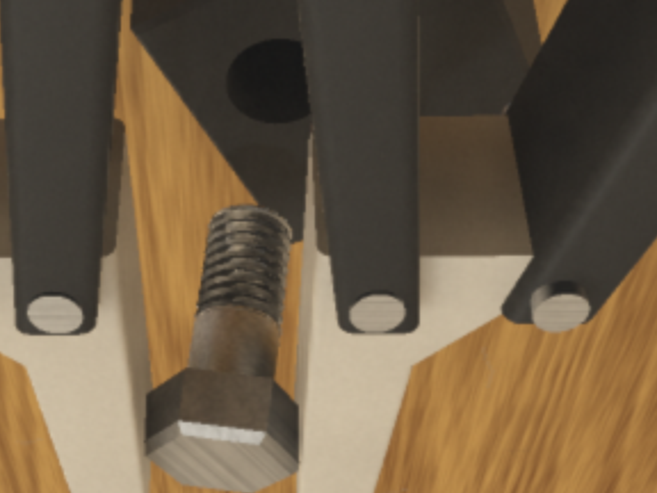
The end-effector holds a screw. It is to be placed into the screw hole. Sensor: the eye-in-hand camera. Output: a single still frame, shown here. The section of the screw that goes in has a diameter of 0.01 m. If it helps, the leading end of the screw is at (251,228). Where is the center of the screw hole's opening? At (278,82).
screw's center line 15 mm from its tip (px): (235,342)
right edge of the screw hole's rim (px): (331,81)
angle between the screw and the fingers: 102°
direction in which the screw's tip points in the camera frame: [0.12, -0.93, 0.34]
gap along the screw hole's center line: 9.4 mm
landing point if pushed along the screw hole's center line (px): (250,167)

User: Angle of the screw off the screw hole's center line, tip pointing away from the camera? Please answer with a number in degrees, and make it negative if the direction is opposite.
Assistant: -8

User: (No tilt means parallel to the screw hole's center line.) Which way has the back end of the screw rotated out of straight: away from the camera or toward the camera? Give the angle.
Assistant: Away from the camera, 8°

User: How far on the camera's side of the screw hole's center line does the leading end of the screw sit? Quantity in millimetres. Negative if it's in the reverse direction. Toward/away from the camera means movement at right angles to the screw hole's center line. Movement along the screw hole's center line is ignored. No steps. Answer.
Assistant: -12.4

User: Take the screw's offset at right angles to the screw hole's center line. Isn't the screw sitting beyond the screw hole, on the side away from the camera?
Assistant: Yes

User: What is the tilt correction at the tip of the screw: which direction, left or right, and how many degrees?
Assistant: Left, 7°

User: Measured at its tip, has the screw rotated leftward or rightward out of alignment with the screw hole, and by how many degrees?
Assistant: Rightward, 7°
